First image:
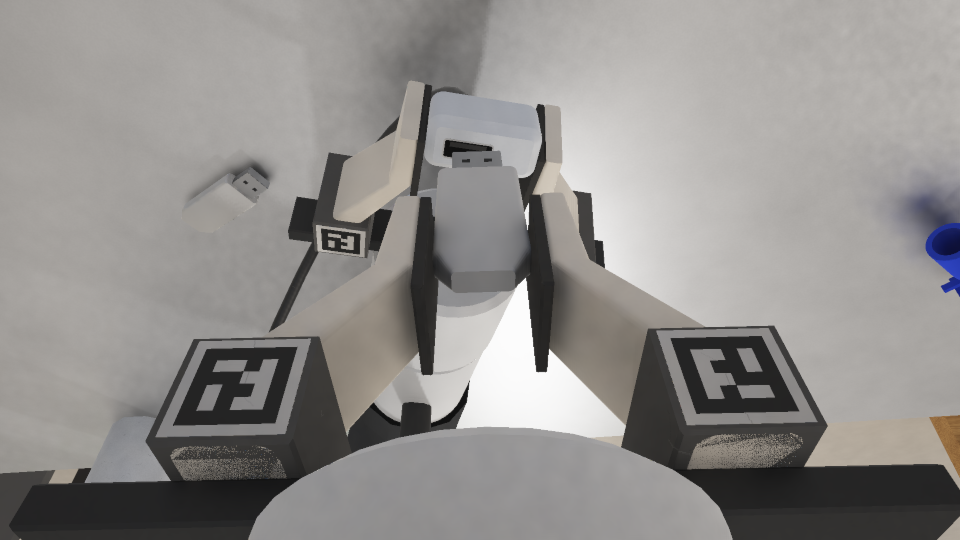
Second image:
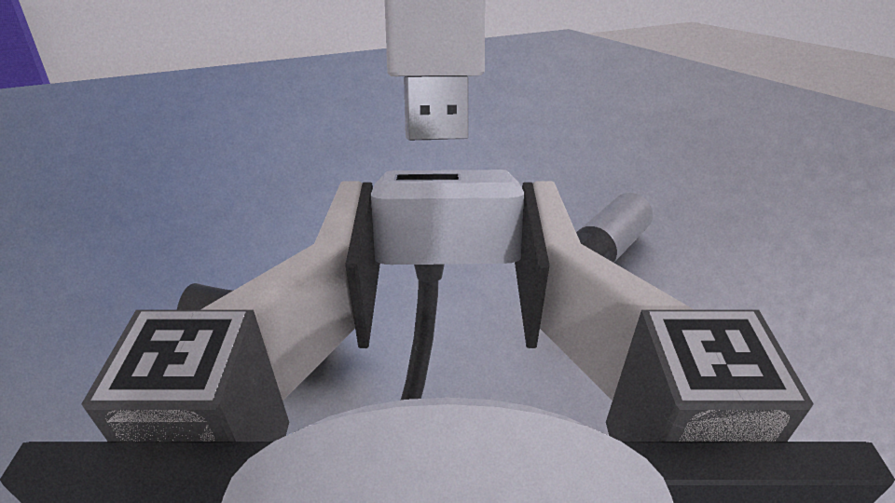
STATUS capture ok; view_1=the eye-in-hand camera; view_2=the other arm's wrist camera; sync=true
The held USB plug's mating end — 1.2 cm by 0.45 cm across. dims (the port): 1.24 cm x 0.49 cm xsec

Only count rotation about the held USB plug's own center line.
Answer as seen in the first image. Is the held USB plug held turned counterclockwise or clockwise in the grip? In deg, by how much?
0°

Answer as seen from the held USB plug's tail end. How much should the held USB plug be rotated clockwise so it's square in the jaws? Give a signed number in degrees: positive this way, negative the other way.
0

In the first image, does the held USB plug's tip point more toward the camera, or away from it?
away
